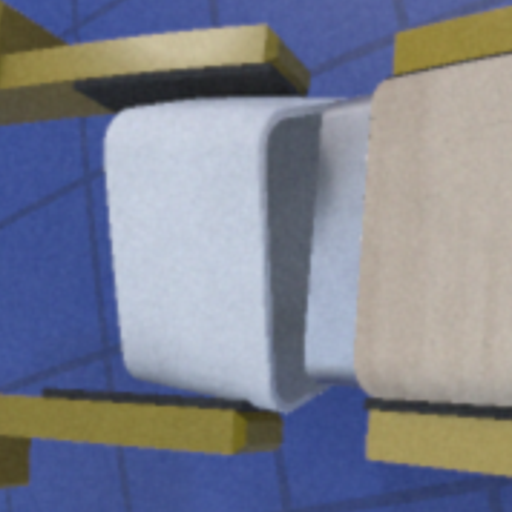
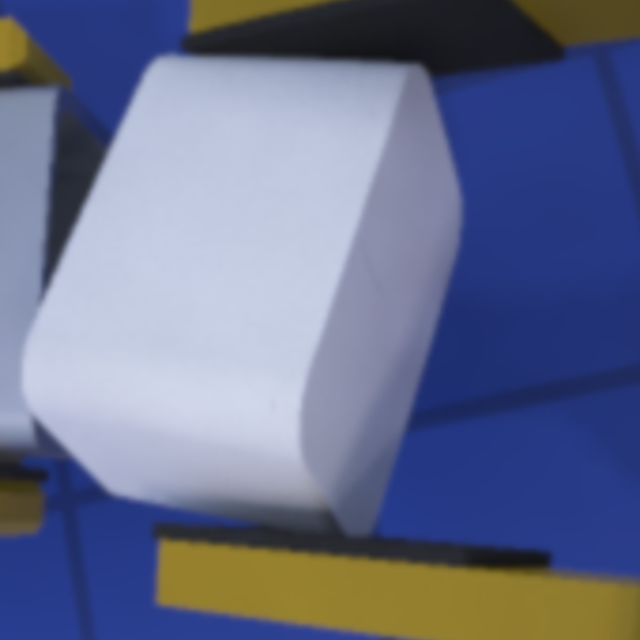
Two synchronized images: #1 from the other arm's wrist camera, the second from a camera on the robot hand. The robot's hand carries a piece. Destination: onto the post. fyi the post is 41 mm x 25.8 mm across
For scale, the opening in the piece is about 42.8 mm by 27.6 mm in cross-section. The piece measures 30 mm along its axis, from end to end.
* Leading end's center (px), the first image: (323, 252)
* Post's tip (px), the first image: (374, 250)
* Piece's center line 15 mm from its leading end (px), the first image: (244, 243)
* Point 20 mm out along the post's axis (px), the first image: (280, 258)
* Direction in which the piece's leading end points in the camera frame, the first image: [0.87, 0.21, -0.45]
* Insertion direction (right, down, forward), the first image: [0.75, 0.08, -0.65]
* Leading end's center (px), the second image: (143, 274)
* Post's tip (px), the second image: (80, 279)
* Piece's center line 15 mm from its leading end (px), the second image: (264, 288)
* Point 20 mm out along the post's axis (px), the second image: (250, 281)
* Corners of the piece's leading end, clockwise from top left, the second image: (161, 33), (246, 193), (125, 510), (4, 386)
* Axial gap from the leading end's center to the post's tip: 8 mm
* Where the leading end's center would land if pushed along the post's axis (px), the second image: (74, 274)
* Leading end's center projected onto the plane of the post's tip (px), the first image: (363, 248)

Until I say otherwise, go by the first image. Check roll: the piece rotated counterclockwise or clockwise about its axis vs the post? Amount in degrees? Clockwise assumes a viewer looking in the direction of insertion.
21 degrees clockwise

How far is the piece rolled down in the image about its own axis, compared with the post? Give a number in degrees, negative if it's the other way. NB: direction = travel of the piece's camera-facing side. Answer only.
21

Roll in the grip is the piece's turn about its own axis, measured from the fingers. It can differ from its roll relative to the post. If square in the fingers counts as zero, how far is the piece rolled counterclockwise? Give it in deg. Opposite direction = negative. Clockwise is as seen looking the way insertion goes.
-22

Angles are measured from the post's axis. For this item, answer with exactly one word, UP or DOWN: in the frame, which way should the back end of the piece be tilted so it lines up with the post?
DOWN

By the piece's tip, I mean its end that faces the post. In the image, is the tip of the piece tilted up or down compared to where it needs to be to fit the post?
down

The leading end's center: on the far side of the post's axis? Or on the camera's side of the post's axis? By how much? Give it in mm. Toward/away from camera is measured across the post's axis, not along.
2 mm to the camera's side

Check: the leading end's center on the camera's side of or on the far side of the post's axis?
Camera's side

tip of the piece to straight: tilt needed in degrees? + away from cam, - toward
-11°

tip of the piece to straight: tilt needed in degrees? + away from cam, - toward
-11°
